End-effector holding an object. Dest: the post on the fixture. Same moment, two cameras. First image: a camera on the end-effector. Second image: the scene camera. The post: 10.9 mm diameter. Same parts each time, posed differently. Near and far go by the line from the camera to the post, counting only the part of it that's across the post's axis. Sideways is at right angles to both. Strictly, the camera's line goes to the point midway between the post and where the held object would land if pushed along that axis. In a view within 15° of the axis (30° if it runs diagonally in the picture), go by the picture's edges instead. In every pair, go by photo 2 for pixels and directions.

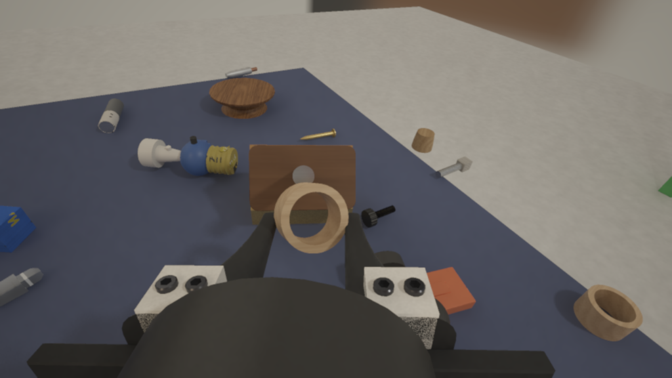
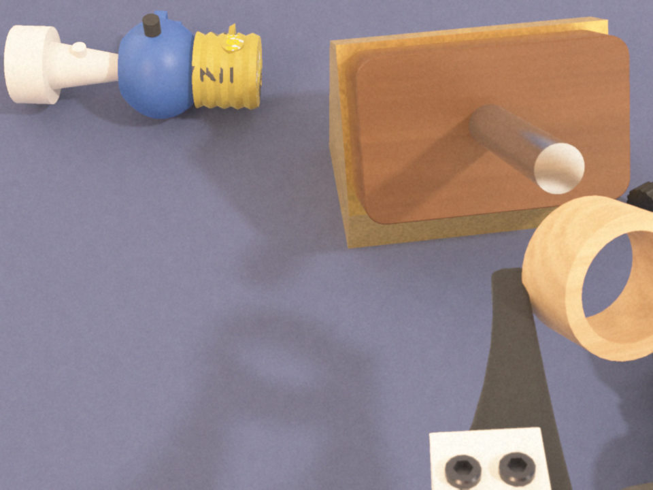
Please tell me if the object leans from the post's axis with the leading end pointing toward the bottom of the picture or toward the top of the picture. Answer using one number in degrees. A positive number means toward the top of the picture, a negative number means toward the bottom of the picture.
-1.2
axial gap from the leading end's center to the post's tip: 0.015 m

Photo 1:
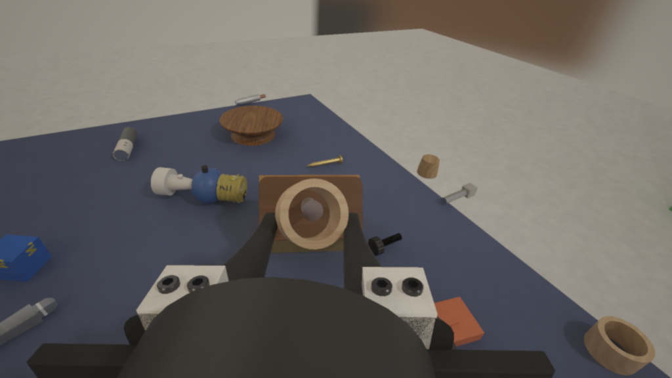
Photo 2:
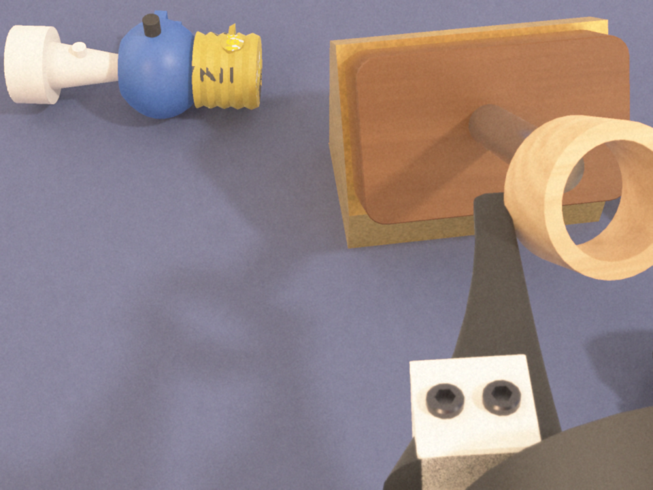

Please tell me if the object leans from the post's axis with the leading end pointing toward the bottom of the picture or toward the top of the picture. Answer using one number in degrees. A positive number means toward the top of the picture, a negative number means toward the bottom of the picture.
-5.1
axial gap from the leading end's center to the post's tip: 0.019 m

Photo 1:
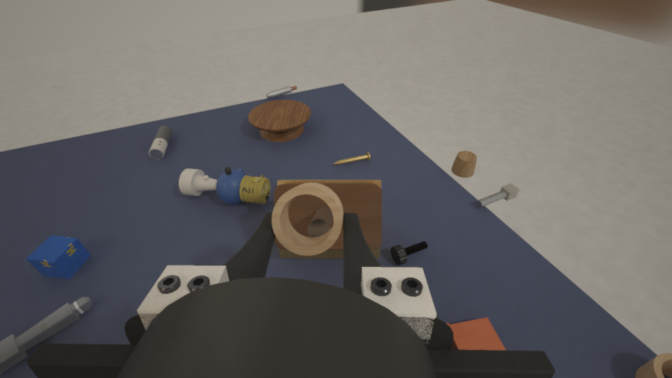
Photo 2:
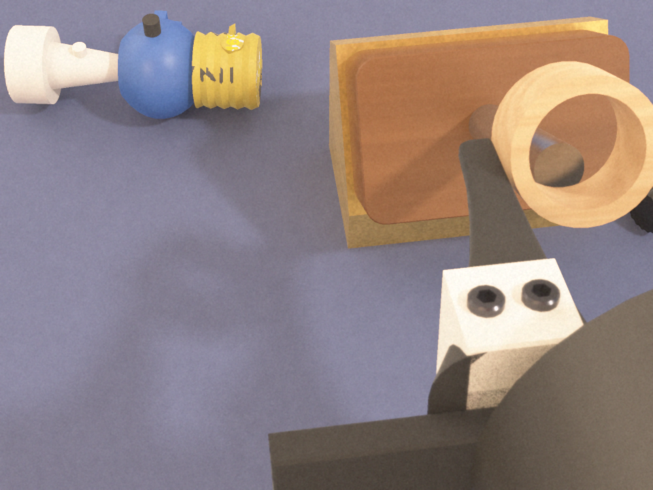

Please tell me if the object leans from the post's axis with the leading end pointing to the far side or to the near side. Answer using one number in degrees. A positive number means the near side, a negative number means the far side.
-0.5
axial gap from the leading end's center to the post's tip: 0.010 m

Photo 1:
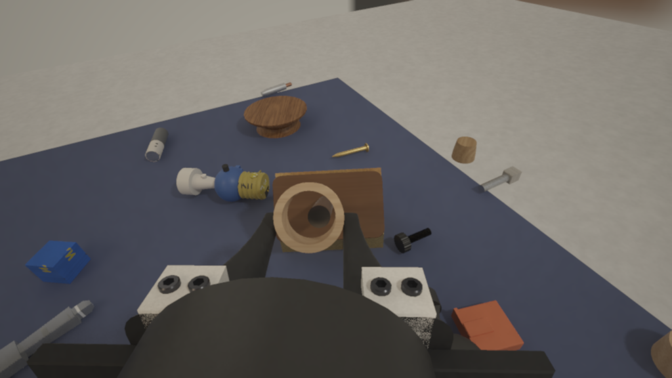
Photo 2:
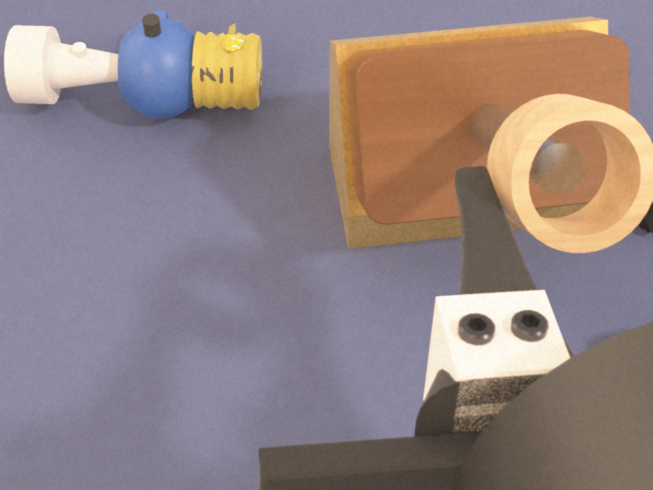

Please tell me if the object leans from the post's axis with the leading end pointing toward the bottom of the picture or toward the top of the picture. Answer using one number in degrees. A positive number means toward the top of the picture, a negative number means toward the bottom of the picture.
-2.2
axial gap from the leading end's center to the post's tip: 0.006 m

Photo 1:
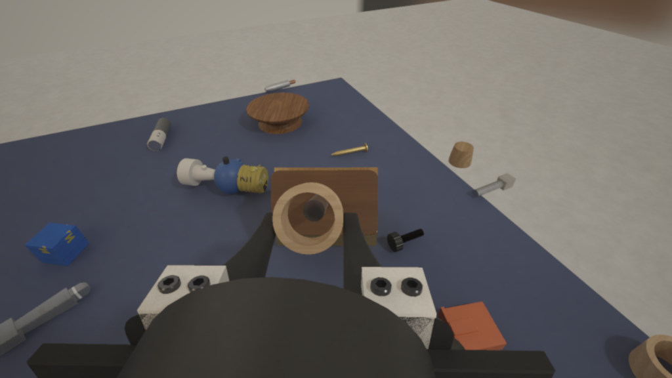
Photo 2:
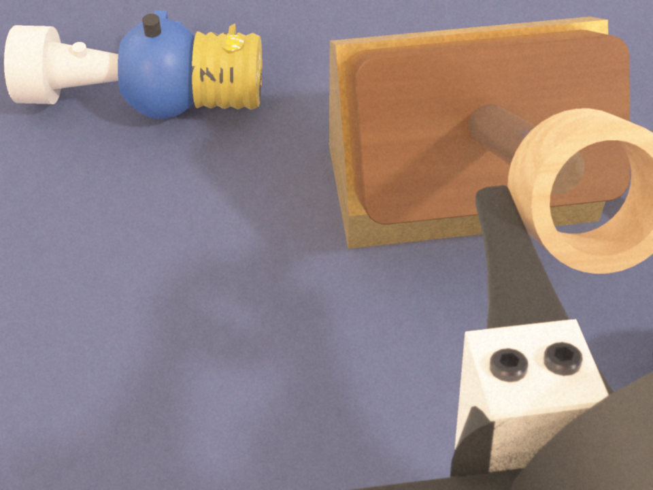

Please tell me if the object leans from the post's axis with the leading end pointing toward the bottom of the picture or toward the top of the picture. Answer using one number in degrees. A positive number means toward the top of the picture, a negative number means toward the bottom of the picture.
0.0
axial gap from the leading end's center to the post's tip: 0.012 m
